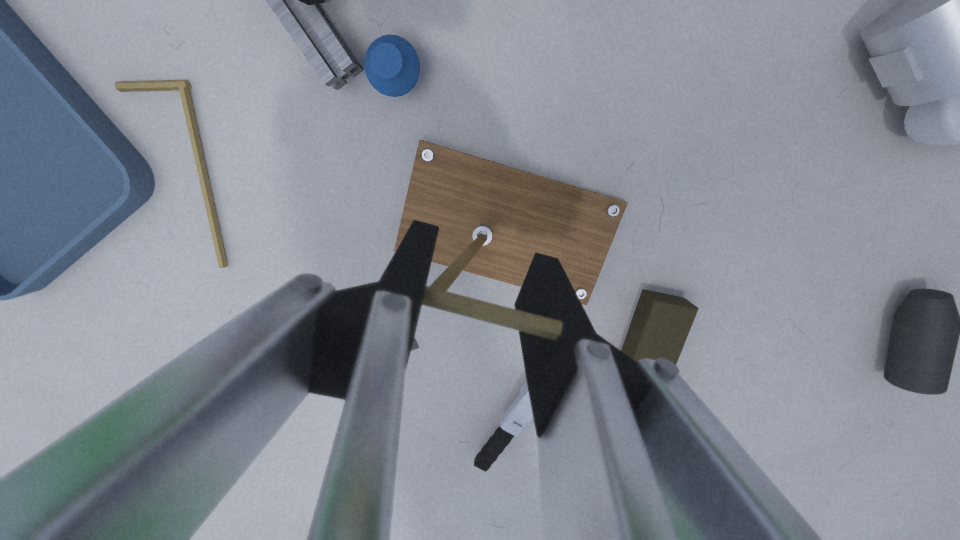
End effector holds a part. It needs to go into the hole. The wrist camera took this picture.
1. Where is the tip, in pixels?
(482, 238)

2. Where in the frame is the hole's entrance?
(482, 235)

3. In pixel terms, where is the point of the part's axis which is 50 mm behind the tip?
(460, 263)

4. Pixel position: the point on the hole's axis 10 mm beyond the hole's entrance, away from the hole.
(481, 240)

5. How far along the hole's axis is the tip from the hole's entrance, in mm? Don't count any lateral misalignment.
Can't tell exactly when looking along the axis: about 0 to 17 mm. A look from the side would help.

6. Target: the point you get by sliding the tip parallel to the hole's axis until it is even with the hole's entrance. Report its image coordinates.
(482, 233)

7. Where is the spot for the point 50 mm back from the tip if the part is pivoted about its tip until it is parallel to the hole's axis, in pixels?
(479, 271)

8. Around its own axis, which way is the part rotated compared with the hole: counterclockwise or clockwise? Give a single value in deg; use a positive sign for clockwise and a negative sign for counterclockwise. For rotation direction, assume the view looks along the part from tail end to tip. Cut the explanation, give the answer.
-4

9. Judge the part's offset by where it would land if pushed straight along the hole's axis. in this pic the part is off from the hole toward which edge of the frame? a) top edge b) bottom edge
a

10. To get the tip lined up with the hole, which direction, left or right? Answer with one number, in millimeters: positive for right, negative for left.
0

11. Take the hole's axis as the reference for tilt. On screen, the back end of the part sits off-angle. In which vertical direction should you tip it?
Down

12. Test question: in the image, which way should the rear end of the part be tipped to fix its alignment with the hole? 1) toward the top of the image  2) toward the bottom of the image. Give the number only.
2

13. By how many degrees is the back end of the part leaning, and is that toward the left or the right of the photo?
7°, toward the left.

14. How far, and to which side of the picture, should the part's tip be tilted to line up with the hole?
7° to the left

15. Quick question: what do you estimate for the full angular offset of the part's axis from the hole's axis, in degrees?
8°
